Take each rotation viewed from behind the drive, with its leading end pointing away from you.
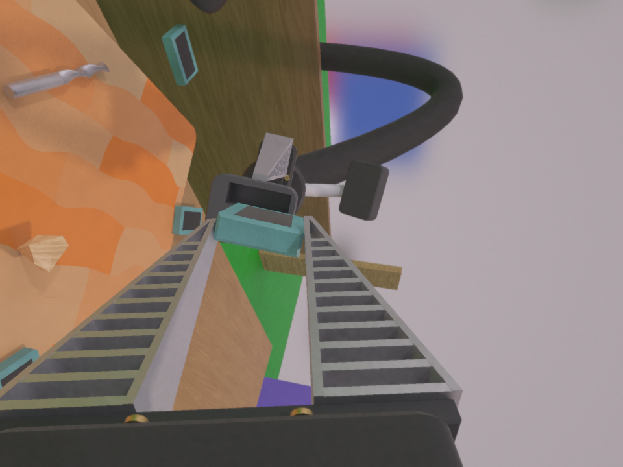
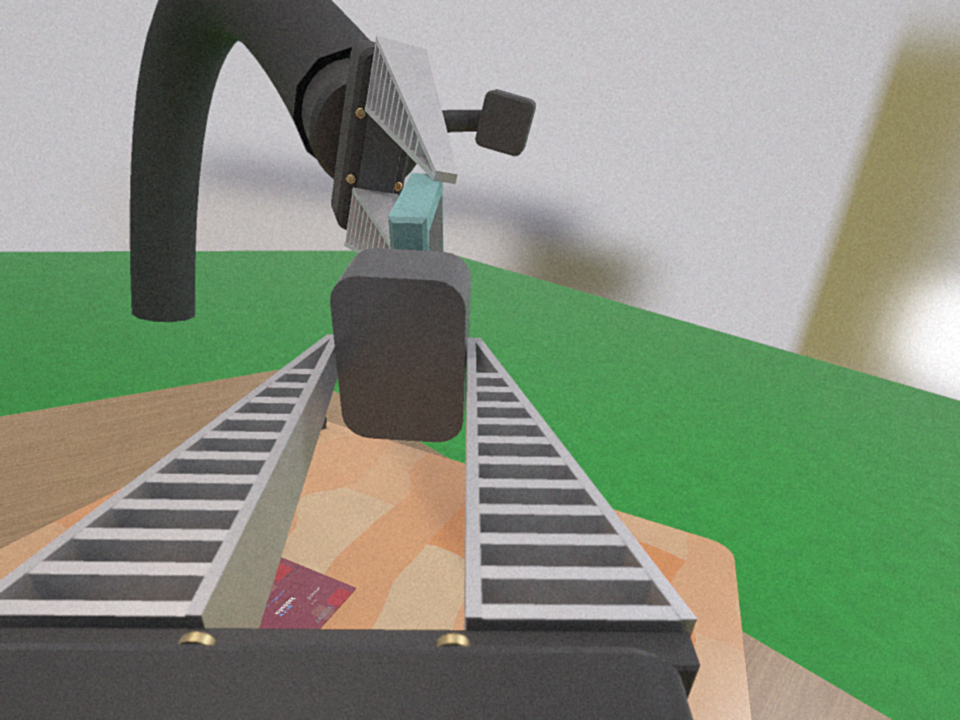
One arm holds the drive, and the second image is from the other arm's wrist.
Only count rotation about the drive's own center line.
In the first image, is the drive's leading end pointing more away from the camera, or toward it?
away
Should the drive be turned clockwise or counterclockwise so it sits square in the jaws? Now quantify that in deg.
14.2 degrees counterclockwise
